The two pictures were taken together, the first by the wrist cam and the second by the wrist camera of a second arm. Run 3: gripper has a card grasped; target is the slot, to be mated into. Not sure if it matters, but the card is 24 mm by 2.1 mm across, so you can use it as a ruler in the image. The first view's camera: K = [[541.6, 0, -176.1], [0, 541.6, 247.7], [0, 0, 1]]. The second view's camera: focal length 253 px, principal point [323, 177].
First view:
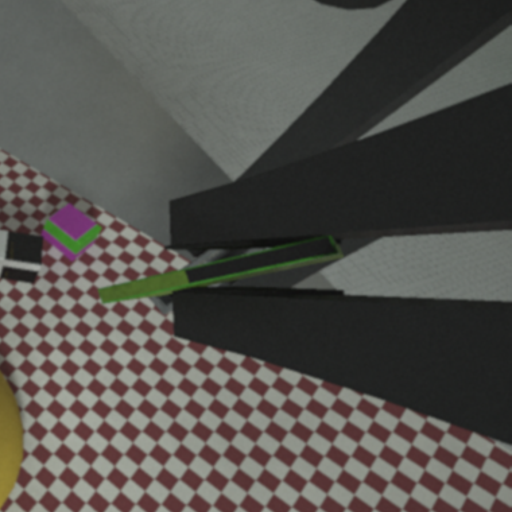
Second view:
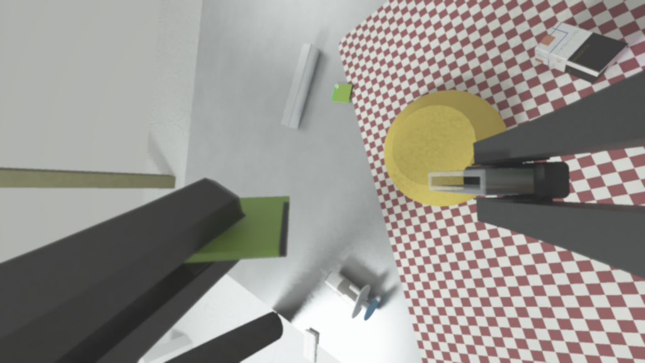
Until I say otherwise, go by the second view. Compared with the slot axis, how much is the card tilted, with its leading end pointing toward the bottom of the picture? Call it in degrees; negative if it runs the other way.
0
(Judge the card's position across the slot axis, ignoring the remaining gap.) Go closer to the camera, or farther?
Farther.
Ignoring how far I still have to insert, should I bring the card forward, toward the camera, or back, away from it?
I should bring it back.
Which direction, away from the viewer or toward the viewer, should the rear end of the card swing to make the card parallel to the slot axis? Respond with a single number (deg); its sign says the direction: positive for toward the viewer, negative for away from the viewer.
0
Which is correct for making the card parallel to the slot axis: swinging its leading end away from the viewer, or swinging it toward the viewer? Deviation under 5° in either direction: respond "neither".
neither
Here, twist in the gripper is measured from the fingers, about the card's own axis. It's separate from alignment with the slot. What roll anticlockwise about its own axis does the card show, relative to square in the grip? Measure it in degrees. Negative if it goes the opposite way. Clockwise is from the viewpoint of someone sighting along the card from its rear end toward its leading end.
15
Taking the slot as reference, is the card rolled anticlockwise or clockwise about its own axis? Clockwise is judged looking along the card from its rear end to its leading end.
Clockwise
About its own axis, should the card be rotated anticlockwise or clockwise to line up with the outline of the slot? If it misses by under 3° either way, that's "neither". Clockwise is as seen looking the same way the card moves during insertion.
Anticlockwise
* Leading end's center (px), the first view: [243, 271]
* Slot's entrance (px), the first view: [205, 270]
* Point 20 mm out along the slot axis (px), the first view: [187, 270]
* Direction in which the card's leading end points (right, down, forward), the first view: [0.70, 0.02, 0.71]
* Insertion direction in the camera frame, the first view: [0.70, 0.02, 0.71]
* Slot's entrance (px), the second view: [451, 181]
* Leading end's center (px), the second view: [288, 221]
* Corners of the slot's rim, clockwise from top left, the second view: [430, 176], [478, 176], [479, 188], [430, 185]
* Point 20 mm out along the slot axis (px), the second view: [389, 183]
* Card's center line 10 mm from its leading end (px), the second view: [248, 223]
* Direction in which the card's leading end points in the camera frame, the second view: [1.00, -0.03, 0.09]
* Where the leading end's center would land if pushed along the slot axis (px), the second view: [474, 213]
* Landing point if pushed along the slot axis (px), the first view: [276, 270]
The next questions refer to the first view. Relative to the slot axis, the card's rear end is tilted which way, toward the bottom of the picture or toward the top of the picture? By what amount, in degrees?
0°
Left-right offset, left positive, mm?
-13 mm
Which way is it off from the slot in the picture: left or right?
Right
